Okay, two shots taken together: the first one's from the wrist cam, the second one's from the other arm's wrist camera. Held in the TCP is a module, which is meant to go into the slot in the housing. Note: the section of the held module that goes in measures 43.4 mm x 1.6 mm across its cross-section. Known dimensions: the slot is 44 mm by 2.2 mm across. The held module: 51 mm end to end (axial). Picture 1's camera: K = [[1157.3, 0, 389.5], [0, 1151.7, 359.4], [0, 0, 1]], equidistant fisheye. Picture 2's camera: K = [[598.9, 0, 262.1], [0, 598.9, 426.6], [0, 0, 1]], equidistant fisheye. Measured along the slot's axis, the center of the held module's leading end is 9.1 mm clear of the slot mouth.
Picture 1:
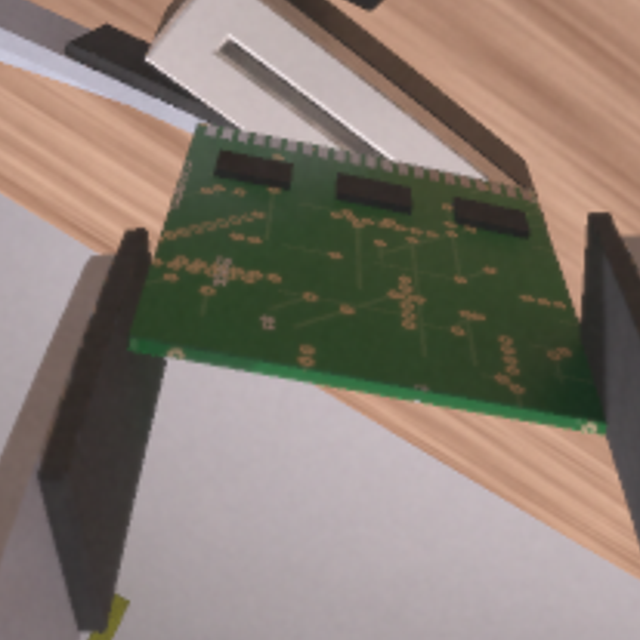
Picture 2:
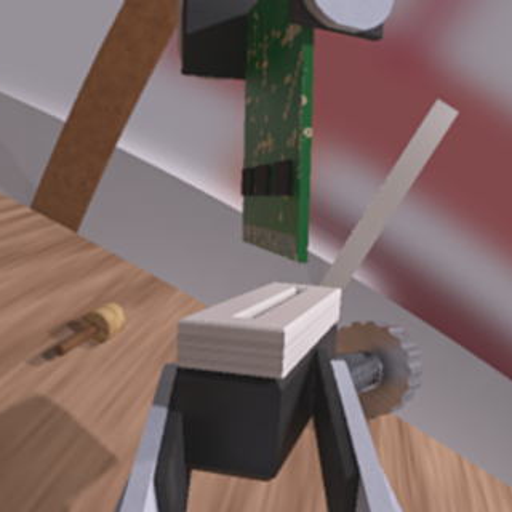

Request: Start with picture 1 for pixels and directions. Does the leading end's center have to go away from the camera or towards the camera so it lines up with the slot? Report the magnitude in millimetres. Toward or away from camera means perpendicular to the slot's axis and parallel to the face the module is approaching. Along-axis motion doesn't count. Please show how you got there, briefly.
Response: Picture 1: leading end at (366, 160), slot at (354, 143)
Picture 2: leading end at (268, 250), slot at (277, 299)
Let g be the gap along the axis, d the offset away from picture 1's camera, and s the offset to the right in picture 1
s ≈ 1.5 mm
In picture 1 it looks 2.2 mm out along the axis: 0.41 g + 0.91 d - 0.01 s = 2.2
In picture 2 it looks 9.1 mm out along the axis: 0.99 g + 0.07 d + 0.12 s = 9.1
Solving: g = 9.1 mm, d = -1.7 mm
So: Away, 1.7 mm
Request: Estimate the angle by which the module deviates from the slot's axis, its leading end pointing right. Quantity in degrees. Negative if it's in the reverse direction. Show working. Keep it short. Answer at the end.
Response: Leading end at (366, 160)
50 mm back along its center line: (375, 379)
If it were straight, that would be at (384, 399)
The difference has a component of 7.6 px left
At about 11.37 px/mm, that's 7.6 / 11.37 = 0.7 mm
Its tail end leans asin(0.7 / 50) = 1° that way, so its leading end points right
So: 1
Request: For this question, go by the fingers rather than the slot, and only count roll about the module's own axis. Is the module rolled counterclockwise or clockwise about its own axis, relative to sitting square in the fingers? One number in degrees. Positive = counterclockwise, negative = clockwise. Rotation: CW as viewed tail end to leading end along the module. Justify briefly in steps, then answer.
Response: Across its leading end, its midline runs from (198, 127) to (529, 195)
Square in the fingers, that would run from (197, 167) to (536, 155)
So it's rolled about 15° clockwise
So: -15
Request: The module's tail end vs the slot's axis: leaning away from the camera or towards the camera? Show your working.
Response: Leading end at (366, 160)
50 mm back along its center line: (375, 379)
If it were straight, that would be at (384, 399)
The difference has a component of 20.0 px towards the camera
At about 9.11 px/mm, that's 20.0 / 9.11 = 2.2 mm
Its tail end leans asin(2.2 / 50) = 3° that way, so its leading end points away from the camera
So: Towards
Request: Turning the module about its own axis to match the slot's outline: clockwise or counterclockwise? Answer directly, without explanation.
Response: Clockwise
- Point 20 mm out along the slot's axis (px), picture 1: (358, 212)
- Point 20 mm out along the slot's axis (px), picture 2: (284, 191)
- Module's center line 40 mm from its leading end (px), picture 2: (273, 37)
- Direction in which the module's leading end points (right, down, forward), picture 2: [-0.02, 0.93, 0.37]
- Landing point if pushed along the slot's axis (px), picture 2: (266, 298)
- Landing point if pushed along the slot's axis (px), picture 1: (364, 131)
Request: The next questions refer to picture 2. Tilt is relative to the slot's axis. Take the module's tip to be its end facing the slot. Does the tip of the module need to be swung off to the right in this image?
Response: No.
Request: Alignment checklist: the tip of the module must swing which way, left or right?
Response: left
